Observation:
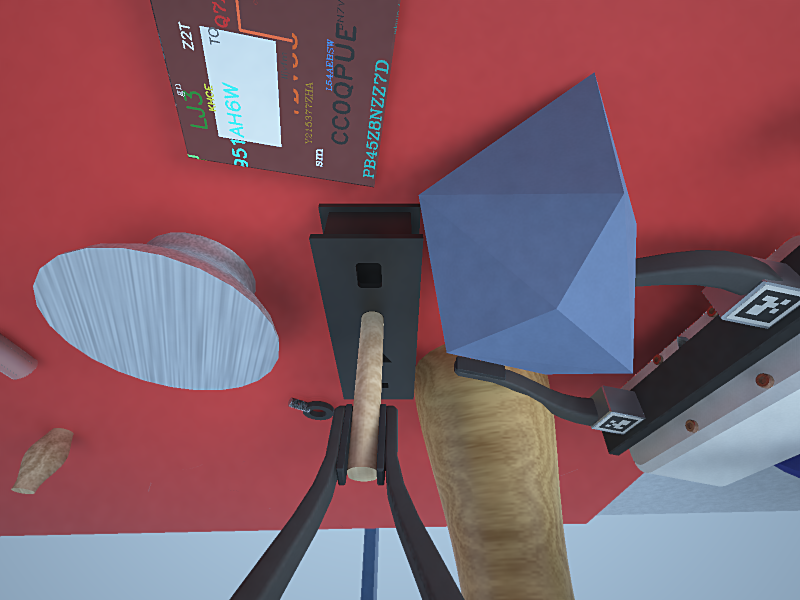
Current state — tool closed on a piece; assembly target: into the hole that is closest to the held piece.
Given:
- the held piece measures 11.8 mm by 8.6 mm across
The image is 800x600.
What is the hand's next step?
It's lined up and straight, so guide it straight in.

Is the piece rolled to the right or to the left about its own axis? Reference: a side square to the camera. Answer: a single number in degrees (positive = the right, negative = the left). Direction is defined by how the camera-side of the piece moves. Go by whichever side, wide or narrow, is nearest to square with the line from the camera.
-5

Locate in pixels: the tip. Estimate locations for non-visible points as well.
(372, 321)

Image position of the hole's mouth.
(372, 321)

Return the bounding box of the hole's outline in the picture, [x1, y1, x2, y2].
[361, 311, 384, 330]

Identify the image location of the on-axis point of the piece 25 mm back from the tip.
(369, 376)

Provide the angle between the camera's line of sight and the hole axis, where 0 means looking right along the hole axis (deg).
50°

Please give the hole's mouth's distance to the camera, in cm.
14.2 cm

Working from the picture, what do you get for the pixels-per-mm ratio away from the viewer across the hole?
1.7

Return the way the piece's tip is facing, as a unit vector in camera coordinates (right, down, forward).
[0.00, -0.71, 0.70]

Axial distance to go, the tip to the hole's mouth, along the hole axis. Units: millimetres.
0.2 mm

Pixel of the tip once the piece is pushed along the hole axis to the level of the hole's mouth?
(372, 321)
